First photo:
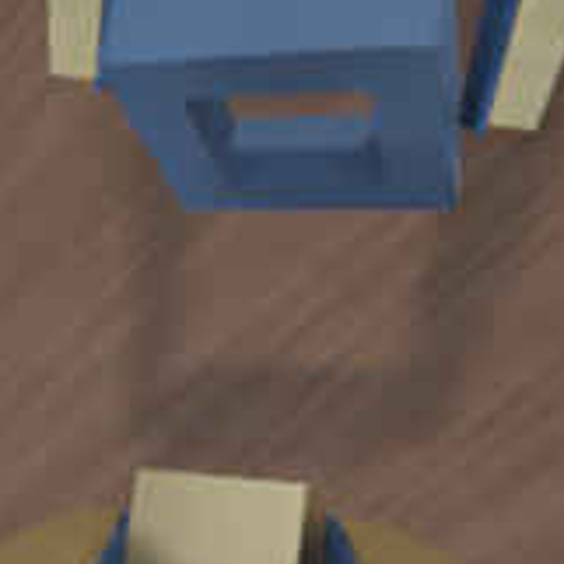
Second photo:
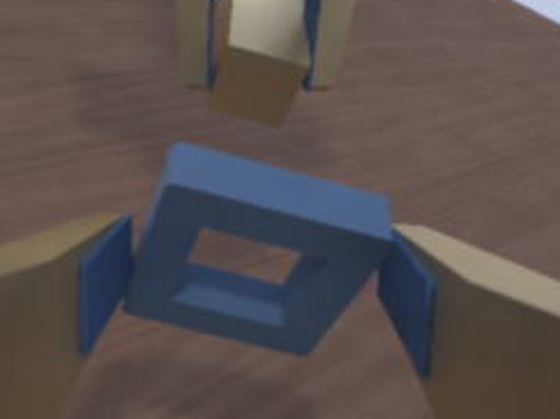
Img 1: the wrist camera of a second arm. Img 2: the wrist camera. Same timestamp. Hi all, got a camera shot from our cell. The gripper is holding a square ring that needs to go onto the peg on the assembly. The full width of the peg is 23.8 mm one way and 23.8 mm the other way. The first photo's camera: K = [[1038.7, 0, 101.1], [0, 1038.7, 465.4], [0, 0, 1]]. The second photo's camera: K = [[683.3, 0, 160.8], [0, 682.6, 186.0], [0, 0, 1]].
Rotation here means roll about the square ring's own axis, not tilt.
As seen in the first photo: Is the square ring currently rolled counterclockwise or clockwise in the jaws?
counterclockwise
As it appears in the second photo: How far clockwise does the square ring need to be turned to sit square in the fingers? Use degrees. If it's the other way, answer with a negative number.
-18
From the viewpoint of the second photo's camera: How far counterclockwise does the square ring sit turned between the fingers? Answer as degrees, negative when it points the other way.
-18
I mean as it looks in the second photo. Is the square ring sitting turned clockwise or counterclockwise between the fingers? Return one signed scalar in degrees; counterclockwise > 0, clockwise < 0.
-18
